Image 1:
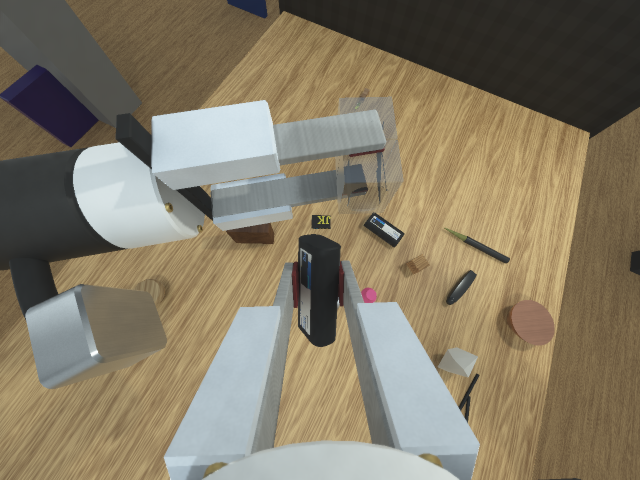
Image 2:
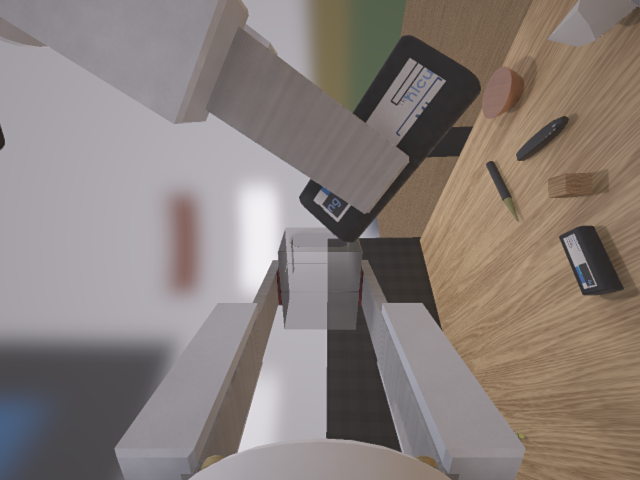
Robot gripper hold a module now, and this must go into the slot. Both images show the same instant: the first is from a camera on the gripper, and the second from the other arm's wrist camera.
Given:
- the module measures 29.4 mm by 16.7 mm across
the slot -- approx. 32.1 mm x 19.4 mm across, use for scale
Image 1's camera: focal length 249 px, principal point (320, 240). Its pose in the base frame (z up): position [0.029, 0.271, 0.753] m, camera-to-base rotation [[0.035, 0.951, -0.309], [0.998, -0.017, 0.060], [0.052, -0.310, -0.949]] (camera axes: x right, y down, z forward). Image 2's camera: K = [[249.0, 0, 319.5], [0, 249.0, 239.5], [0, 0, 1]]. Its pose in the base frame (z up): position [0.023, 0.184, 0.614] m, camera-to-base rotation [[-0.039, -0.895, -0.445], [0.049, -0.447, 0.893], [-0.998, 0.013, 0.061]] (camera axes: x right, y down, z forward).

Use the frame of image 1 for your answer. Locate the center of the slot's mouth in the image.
(366, 200)
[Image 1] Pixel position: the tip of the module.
(318, 240)
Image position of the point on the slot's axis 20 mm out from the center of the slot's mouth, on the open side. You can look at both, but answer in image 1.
(369, 232)
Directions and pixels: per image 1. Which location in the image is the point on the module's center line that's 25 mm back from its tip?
(317, 280)
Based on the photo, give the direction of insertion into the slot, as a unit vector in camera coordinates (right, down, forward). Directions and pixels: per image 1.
[-0.03, -0.96, 0.27]
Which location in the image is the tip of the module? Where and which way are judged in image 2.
(327, 219)
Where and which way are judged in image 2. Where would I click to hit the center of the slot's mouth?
(319, 238)
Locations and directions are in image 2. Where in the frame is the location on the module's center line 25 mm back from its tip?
(365, 167)
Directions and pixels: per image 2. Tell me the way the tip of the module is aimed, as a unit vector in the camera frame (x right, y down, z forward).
[-0.55, 0.72, 0.42]
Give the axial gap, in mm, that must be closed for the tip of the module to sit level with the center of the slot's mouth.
22.9 mm
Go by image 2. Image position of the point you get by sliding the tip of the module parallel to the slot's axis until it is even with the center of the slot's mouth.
(326, 266)
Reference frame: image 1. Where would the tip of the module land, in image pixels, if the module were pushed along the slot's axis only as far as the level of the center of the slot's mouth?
(317, 203)
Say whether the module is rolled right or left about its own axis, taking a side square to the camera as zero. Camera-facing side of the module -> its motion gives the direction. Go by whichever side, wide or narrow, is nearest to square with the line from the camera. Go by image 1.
Right
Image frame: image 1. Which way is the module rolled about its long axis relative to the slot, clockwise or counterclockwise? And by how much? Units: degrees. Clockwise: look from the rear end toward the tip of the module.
31 degrees clockwise
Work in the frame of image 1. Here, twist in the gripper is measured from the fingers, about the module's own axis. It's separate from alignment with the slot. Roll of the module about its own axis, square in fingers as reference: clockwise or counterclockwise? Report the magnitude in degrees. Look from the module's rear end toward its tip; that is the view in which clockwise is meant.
30 degrees clockwise
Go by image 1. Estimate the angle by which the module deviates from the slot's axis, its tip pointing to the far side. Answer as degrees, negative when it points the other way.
-33
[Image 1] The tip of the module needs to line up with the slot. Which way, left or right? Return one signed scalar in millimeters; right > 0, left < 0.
29.0
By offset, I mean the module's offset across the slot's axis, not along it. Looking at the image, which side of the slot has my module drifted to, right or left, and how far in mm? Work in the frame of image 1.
Left, 29.0 mm
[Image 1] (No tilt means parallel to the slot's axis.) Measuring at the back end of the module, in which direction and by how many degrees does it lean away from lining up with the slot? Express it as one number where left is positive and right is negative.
+7°
